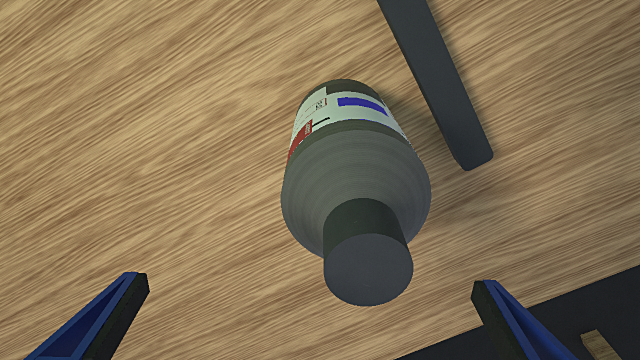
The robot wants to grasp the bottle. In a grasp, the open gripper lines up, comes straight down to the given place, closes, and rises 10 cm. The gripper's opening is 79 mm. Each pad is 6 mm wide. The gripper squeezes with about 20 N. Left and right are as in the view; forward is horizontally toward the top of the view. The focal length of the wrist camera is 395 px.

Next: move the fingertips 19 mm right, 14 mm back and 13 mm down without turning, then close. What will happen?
The fingers miss it, and close on air.

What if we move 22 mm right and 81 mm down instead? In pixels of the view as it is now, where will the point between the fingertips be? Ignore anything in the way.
(364, 161)

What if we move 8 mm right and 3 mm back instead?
(344, 295)
